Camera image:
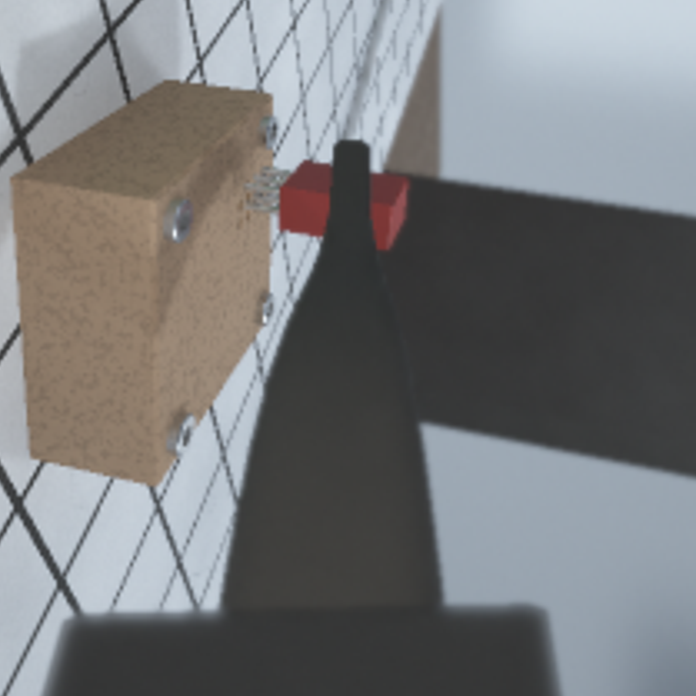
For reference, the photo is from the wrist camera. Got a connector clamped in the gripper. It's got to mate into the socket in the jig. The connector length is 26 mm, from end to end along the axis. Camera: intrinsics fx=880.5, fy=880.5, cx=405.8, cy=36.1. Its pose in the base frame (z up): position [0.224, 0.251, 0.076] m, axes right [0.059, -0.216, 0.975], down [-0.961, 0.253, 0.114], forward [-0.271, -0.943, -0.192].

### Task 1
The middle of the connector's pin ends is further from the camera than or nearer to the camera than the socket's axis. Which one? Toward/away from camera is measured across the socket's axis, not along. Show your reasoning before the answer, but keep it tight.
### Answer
Tip at (253, 187), socket at (248, 206)
Gap along the axis ≈ 2.3 mm
Pushed straight in, it lands at (241, 185)
Its miss has a component of 10.8 px nearer to the camera
Scale that way ≈ 1.96 px/mm
Offset = 10.8 / 1.96 = 5.5 mm
Answer: nearer
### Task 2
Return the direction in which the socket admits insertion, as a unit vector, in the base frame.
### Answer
[0.00, 0.00, -1.00]
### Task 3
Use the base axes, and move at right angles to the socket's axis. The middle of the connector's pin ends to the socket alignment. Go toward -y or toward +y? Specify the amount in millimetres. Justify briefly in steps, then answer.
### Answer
Move toward the bottom of the picture ≈ 3.4 mm, along [-0.88, 0.47, 0.00]
Move further from the camera ≈ 5.5 mm, along [-0.47, -0.88, 0.00]
y: 3.4 × 0.47 + 5.5 × -0.88 = -3.2 mm
Answer: -y, 3.2 mm
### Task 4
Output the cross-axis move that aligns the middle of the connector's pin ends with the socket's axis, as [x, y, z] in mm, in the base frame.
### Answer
[-5.6, -3.3, 0.0]
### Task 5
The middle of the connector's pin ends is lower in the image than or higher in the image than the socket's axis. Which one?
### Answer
higher
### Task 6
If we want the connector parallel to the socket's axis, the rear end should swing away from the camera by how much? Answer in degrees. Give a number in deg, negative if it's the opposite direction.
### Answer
-1
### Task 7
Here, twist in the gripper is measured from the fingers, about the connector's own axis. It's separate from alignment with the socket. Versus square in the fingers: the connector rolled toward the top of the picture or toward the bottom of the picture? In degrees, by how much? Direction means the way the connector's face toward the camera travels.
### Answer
Hard to tell from this view: somewhere between 35 degrees up and 3 degrees up. I'd look again from closer, or from another side.
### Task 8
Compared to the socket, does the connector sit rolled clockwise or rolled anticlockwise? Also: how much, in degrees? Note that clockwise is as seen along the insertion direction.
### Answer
Can't tell exactly from this view: somewhere between 27 degrees clockwise and 5 degrees anticlockwise. A closer look or another angle would help.
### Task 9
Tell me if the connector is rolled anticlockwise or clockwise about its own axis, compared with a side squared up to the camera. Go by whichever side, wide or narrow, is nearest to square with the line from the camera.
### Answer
anticlockwise
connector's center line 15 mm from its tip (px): (337, 202)
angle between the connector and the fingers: 75 degrees
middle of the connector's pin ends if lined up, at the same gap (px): (260, 208)
